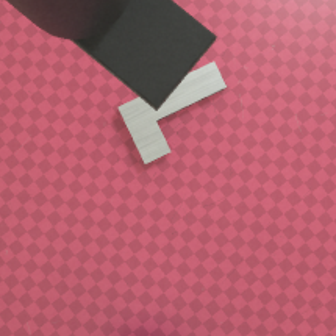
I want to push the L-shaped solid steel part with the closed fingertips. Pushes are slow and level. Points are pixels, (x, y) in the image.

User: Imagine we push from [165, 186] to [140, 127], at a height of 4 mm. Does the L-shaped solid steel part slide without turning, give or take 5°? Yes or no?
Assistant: No
